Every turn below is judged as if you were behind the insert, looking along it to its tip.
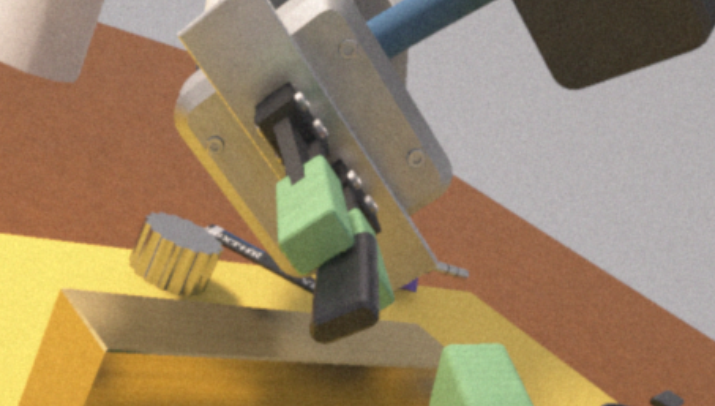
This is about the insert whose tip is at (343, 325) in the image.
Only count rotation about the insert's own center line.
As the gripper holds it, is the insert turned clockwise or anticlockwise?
anticlockwise
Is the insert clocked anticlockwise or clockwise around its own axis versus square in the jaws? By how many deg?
7° anticlockwise
